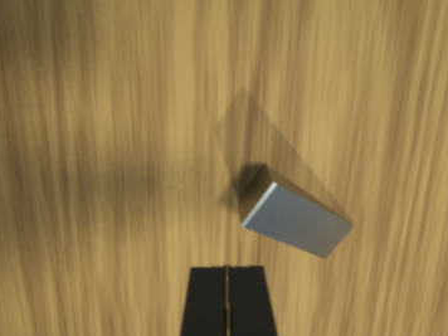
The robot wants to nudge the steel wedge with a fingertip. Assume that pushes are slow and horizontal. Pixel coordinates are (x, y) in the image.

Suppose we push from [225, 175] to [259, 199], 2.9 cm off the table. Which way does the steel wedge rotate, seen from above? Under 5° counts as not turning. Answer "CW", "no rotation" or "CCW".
no rotation
